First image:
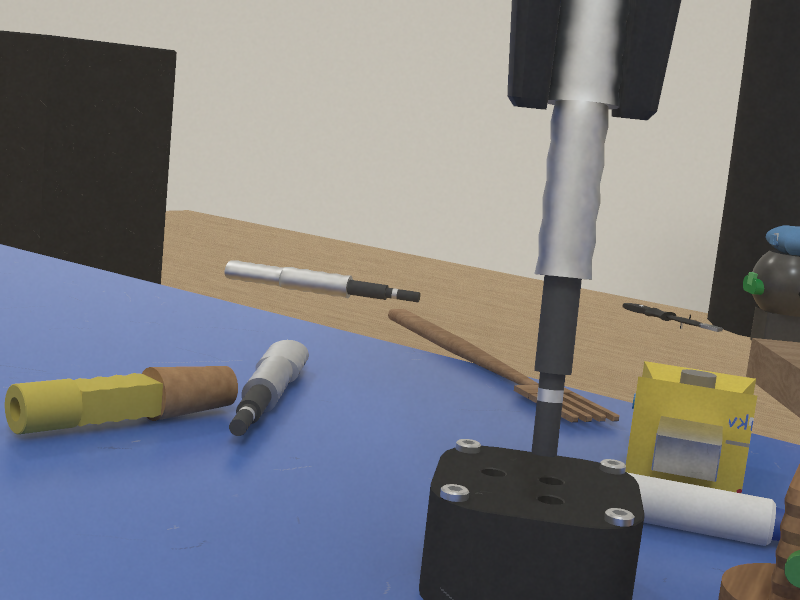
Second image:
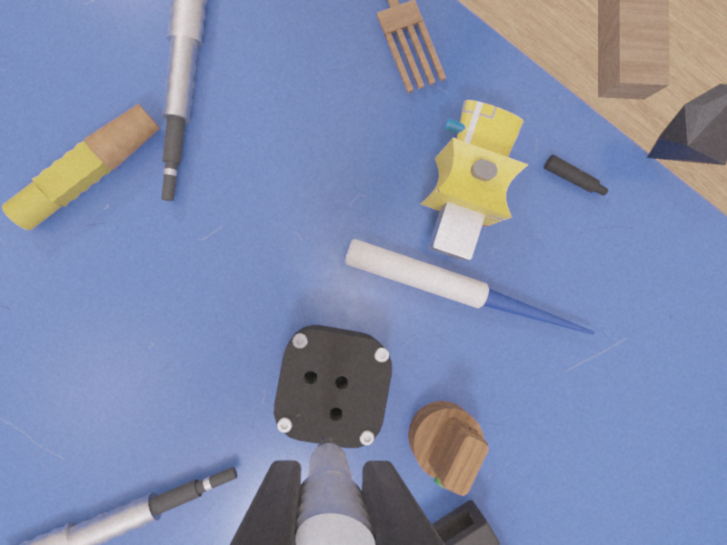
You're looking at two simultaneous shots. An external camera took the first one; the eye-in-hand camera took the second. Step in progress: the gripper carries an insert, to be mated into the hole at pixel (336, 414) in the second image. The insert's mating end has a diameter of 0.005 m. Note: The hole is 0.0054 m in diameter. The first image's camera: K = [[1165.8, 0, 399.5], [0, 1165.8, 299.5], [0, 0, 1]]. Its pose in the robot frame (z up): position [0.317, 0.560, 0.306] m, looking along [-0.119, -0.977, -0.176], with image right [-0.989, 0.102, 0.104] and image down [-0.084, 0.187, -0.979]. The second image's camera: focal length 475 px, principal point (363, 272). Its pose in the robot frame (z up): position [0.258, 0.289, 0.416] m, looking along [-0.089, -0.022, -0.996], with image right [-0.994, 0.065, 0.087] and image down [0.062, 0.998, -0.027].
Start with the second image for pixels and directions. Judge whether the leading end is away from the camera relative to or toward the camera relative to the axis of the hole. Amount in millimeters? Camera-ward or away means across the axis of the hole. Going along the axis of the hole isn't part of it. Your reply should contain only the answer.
Away, 7 mm
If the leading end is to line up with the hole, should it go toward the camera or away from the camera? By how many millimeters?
Toward, 7 mm
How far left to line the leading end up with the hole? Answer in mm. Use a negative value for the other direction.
-4
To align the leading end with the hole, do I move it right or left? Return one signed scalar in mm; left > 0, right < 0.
-4
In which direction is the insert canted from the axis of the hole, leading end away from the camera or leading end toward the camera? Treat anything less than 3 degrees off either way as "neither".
Away
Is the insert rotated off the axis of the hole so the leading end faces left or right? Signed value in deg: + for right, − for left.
-1
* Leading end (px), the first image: (544, 454)
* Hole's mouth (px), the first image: (550, 499)
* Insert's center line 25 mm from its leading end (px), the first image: (557, 326)
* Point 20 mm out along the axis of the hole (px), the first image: (563, 404)
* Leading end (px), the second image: (326, 442)
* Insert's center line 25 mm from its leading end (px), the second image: (327, 456)
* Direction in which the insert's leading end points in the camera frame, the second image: [-0.09, 0.18, 0.98]
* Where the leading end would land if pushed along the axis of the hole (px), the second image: (326, 433)
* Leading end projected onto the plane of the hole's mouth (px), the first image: (536, 510)
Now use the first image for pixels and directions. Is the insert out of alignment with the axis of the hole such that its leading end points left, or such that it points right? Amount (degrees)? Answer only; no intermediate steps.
Right, 1 degree
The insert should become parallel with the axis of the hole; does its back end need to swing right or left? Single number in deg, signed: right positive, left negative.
1
